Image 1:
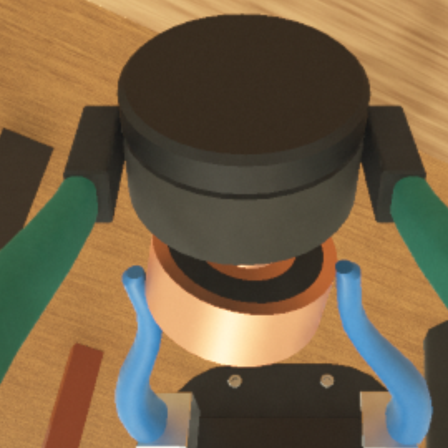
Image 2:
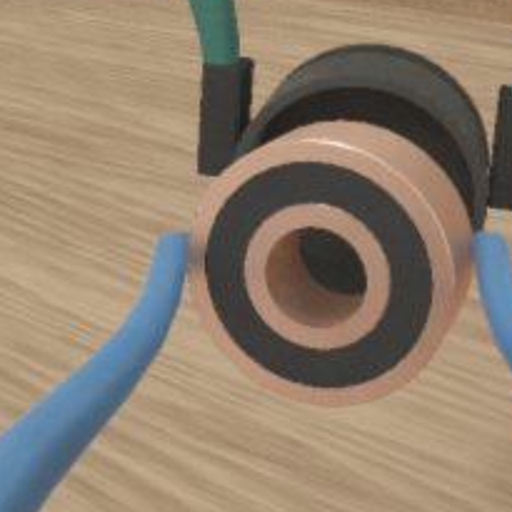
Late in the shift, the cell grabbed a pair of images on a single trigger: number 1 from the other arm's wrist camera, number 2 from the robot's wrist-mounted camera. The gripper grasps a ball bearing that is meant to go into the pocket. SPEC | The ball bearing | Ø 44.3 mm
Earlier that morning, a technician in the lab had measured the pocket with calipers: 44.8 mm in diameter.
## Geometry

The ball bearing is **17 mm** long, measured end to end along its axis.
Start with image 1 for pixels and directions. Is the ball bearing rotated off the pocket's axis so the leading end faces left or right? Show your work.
Leading end at (245, 242)
10 mm back along its center line: (238, 272)
If it were straight, that would be at (245, 269)
The difference has a component of 6.5 px left
At about 4.09 px/mm, that's 6.5 / 4.09 = 1.6 mm
Its back end leans asin(1.6 / 10) = 9° that way, so its leading end points right
Answer: Right

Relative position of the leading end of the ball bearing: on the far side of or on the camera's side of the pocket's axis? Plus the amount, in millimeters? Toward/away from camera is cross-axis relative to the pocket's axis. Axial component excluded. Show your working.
Image 1: leading end at (245, 242), pocket at (242, 177)
Image 2: leading end at (346, 248), pocket at (355, 201)
Let g be the gap along the axis, d the offset away from image 1's camera, and s the offset to the right in image 1
s ≈ 1.0 mm
In image 1 it looks 15.1 mm out along the axis: 0.72 g - 0.69 d = 15.1
In image 2 it looks 8.2 mm out along the axis: 0.37 g + 0.9 d - 0.25 s = 8.2
Solving: g = 21.5 mm, d = 0.6 mm
Answer: 0.6 mm to the far side

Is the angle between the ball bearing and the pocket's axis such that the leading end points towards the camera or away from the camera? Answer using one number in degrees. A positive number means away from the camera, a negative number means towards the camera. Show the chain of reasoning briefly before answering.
Leading end at (245, 242)
10 mm back along its center line: (238, 272)
If it were straight, that would be at (245, 269)
The difference has a component of 3.3 px towards the camera
At about 3.24 px/mm, that's 3.3 / 3.24 = 1.0 mm
Its back end leans asin(1.0 / 10) = 6° that way, so its leading end points away from the camera
Answer: 6

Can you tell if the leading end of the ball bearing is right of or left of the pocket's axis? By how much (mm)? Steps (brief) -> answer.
Leading end at (245, 242), pocket at (242, 177)
Gap along the axis ≈ 21.5 mm
Pushed straight in, it lands at (247, 175)
Its miss has a component of 4.7 px right
Scale that way ≈ 4.58 px/mm
Offset = 4.7 / 4.58 = 1.0 mm
Answer: 1.0 mm right
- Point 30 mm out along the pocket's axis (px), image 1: (241, 267)
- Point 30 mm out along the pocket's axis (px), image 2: (333, 264)
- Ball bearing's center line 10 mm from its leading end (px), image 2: (328, 265)
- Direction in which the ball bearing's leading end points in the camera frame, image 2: [0.28, -0.26, 0.92]
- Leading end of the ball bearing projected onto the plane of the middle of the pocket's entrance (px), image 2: (361, 204)

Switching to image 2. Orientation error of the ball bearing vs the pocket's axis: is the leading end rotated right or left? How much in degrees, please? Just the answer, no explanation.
10 deg right

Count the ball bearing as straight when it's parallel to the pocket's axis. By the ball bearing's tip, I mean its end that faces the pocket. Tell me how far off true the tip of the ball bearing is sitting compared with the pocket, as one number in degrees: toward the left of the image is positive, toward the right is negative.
-10°
